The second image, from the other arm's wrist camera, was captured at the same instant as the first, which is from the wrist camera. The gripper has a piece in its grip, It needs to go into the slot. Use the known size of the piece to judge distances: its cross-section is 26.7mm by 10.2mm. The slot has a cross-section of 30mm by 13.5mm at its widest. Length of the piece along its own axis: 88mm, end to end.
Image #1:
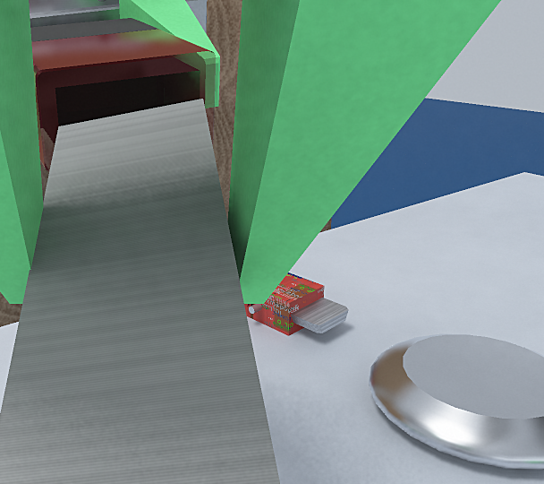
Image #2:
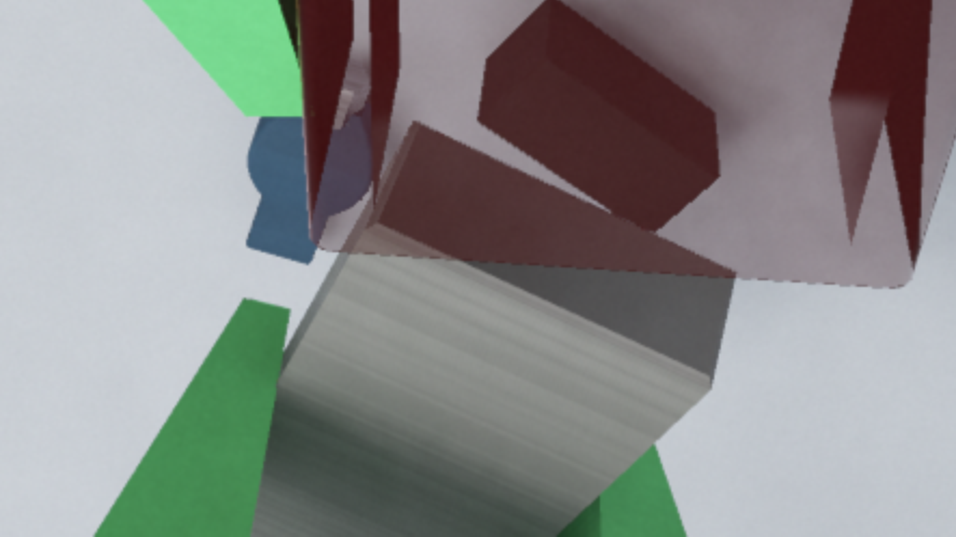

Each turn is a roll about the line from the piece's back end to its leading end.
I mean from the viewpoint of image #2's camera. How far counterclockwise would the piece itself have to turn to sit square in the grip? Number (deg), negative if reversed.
11
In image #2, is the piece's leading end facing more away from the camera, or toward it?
toward
